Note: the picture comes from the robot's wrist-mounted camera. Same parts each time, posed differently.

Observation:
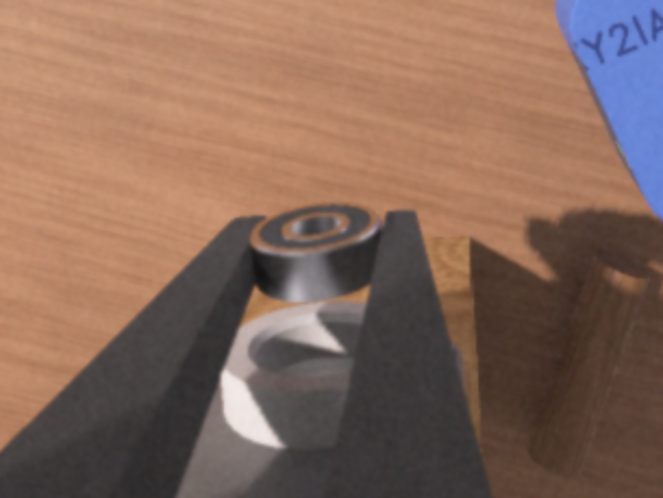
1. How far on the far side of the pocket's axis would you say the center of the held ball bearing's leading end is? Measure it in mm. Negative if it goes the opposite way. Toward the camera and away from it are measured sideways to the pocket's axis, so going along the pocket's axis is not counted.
-2
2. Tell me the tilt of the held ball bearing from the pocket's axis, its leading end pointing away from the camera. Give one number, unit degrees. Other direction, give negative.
3.1
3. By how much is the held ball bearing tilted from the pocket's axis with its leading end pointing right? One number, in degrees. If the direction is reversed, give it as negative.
3.0
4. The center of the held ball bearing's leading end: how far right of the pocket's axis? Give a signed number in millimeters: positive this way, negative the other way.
1
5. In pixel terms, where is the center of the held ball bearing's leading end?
(321, 271)
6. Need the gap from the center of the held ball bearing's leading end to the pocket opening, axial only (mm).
11

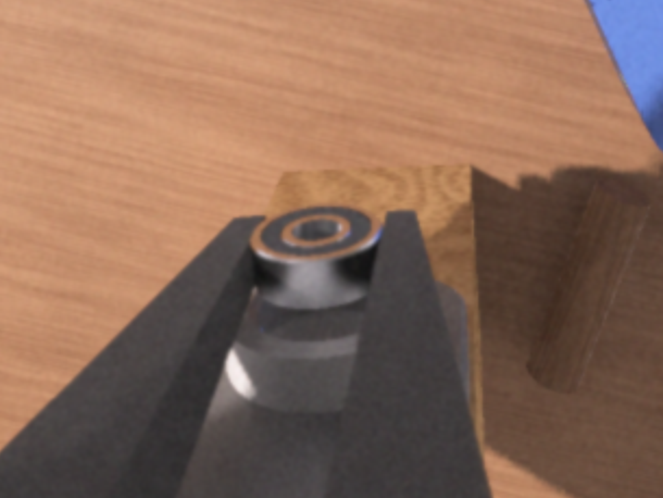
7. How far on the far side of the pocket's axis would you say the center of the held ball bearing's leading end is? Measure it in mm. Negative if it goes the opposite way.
0
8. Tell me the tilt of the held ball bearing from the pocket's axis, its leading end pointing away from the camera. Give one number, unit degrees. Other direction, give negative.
0.0
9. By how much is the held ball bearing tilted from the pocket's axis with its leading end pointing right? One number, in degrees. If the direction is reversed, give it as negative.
0.0
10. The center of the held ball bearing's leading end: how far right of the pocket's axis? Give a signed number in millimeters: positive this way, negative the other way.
0
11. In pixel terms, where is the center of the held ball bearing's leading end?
(320, 274)
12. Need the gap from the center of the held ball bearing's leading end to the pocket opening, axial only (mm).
4

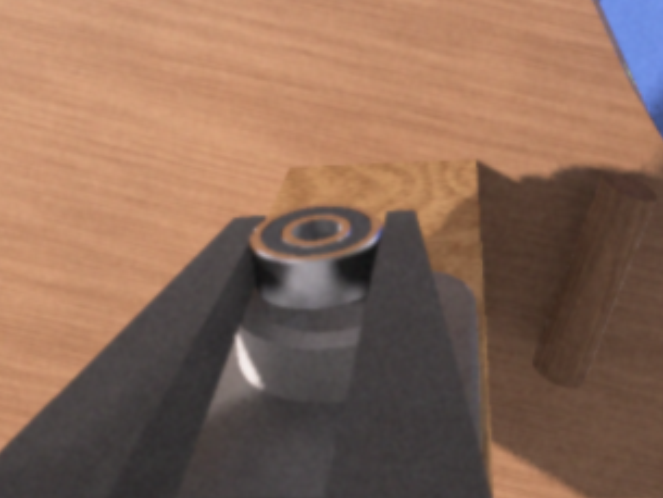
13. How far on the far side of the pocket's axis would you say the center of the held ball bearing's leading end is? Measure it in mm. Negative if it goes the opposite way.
-1
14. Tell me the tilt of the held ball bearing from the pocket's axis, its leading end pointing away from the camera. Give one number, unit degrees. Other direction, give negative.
0.0
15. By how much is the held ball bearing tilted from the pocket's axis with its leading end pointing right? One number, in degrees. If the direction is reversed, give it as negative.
0.0
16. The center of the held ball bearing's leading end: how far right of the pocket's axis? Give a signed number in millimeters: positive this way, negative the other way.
-2
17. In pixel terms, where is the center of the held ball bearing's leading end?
(320, 274)
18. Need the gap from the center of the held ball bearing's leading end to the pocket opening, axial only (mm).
3

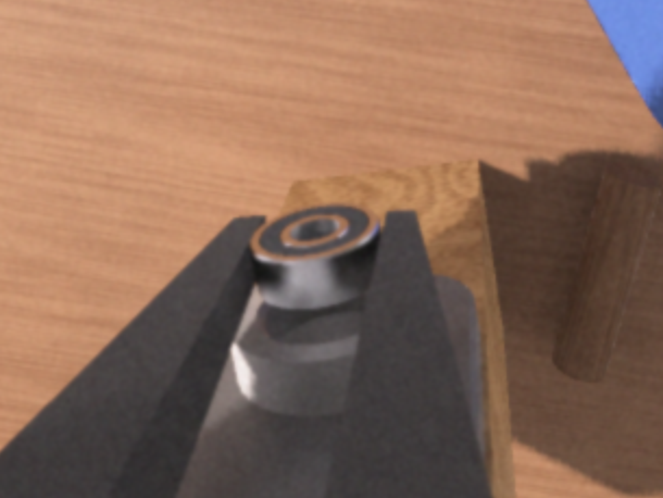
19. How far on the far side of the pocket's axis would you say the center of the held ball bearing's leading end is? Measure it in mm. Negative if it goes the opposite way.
0
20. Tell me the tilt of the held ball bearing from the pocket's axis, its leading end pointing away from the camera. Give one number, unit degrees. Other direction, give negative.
0.0
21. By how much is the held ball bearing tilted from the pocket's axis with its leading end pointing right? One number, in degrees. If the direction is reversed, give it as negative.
0.0
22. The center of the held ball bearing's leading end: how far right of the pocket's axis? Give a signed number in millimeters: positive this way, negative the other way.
0
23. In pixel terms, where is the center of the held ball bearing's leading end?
(322, 274)
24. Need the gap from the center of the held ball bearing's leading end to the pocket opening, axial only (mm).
5

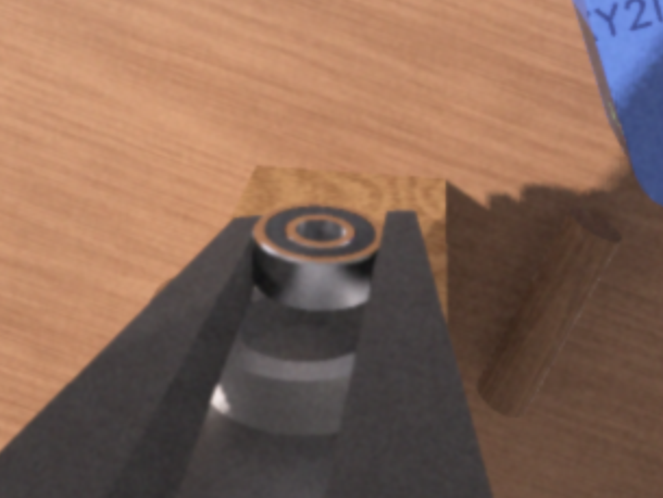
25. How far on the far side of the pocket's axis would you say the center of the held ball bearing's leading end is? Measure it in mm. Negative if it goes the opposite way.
3
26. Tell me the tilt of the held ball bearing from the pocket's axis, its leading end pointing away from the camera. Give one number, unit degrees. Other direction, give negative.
0.2
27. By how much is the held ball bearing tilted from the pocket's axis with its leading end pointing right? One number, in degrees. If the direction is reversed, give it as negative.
-1.8
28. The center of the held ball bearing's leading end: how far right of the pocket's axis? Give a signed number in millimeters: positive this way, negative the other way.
1
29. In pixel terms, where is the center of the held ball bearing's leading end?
(317, 274)
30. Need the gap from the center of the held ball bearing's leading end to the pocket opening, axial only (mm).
5

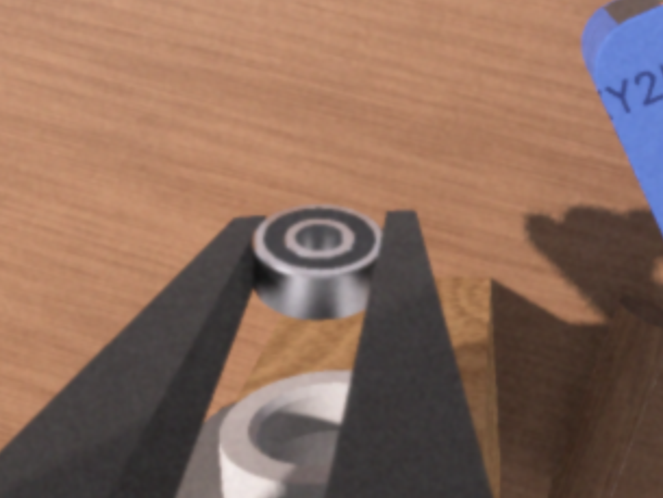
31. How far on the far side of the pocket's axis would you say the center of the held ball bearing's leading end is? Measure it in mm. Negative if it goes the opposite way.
5
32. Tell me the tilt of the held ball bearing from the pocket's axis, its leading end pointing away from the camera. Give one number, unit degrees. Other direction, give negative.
13.1
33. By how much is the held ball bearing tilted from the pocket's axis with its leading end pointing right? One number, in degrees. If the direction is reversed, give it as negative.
-5.1
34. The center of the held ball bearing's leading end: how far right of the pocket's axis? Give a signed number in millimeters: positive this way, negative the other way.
1
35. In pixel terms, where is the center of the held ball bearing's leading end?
(318, 279)
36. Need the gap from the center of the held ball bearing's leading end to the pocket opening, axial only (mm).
19

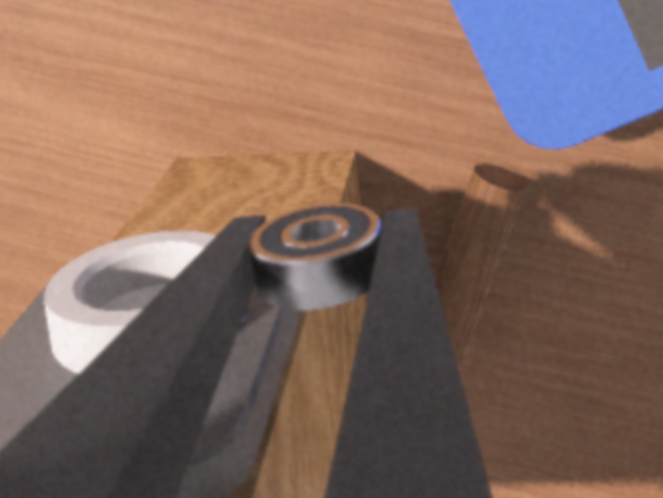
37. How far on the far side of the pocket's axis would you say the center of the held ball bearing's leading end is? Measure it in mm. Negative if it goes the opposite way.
-13
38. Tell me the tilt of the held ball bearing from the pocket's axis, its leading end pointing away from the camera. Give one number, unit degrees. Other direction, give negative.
-0.8
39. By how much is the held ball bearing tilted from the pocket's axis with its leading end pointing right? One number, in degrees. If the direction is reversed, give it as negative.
3.1
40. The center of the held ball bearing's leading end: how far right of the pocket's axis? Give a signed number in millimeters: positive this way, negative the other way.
26
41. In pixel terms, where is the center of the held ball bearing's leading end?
(322, 274)
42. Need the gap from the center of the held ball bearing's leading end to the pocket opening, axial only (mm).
2

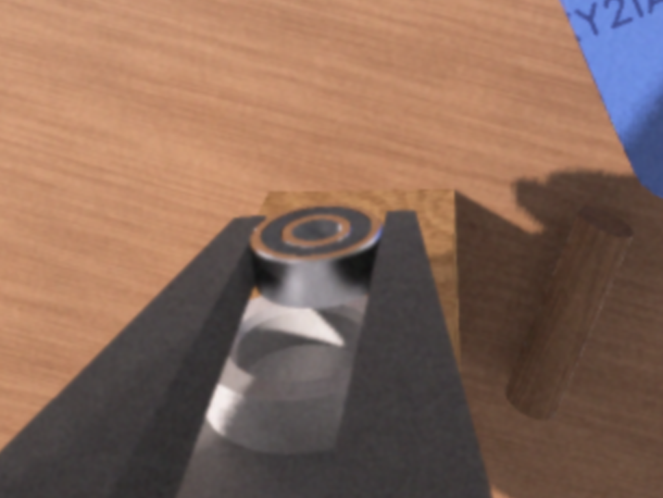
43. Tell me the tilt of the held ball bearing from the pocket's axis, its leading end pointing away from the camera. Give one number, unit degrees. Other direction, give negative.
-0.4
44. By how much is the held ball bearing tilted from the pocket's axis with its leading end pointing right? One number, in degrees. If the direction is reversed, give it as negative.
1.6
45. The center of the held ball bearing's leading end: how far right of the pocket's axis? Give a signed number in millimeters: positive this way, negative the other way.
3
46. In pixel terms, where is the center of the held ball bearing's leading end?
(320, 274)
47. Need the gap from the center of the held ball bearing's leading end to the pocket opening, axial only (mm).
10
